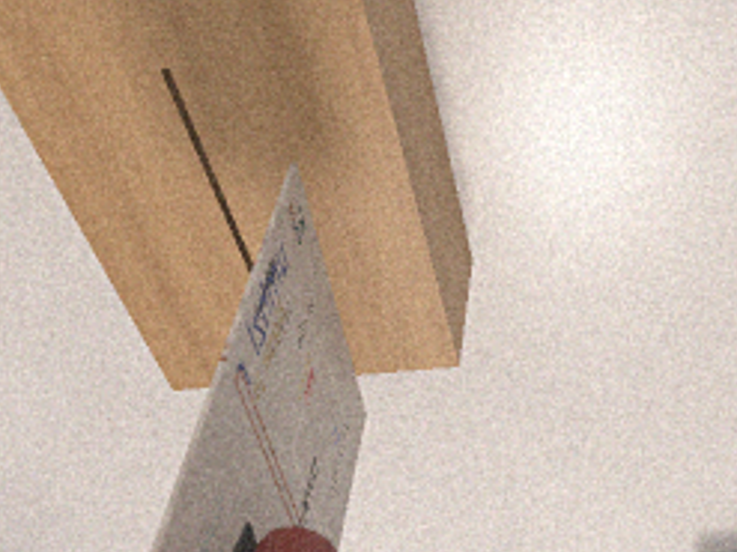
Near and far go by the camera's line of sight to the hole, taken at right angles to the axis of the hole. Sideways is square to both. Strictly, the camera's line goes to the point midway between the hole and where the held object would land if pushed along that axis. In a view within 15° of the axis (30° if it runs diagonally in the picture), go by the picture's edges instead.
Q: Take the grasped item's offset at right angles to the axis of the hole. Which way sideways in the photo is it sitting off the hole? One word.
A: right
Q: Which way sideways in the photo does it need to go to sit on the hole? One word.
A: left
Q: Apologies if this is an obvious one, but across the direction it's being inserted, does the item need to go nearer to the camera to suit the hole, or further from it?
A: nearer
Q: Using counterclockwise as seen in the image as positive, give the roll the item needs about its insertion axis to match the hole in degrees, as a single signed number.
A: 4
